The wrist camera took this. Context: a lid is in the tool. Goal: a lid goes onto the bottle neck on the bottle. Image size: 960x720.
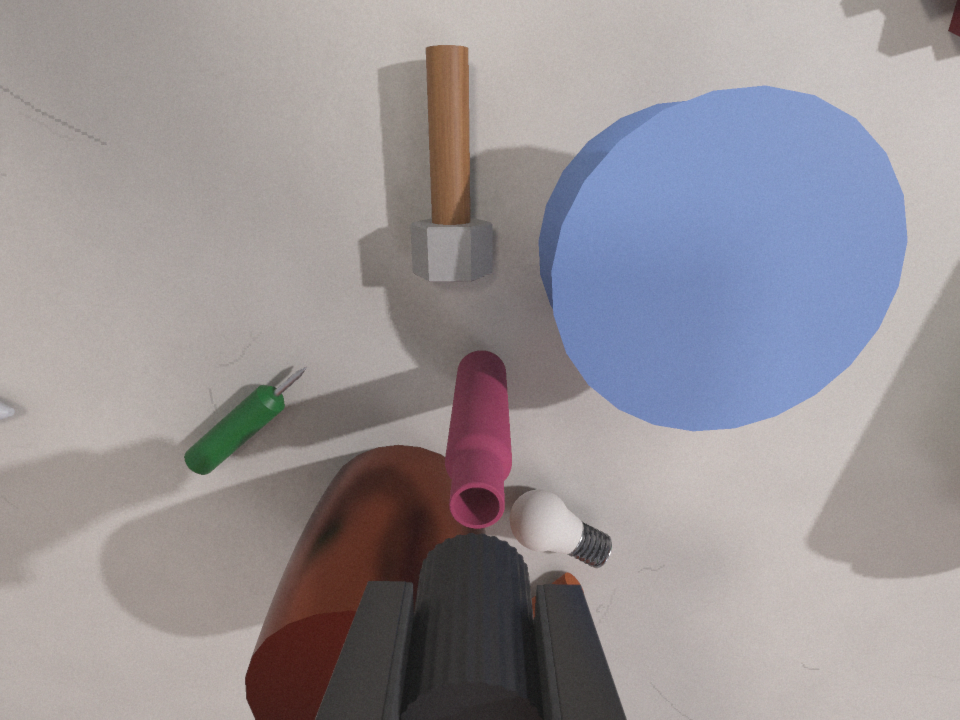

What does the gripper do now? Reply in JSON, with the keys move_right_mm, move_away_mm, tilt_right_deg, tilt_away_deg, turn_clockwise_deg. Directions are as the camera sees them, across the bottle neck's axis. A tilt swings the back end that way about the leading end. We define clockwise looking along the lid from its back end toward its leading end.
{"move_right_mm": 0.0, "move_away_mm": 0.5, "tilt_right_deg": -1, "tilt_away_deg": 0, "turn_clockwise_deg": 0}
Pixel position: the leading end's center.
[474, 577]
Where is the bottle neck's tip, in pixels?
[476, 506]
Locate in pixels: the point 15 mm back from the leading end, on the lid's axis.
[472, 657]
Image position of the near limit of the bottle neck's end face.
[477, 483]
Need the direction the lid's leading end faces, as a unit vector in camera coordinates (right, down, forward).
[0.01, -0.37, 0.93]
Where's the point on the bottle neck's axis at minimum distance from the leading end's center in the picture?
[474, 579]
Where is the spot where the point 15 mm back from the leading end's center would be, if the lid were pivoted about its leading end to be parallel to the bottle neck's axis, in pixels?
[471, 657]
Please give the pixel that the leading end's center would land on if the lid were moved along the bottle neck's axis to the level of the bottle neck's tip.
[477, 504]
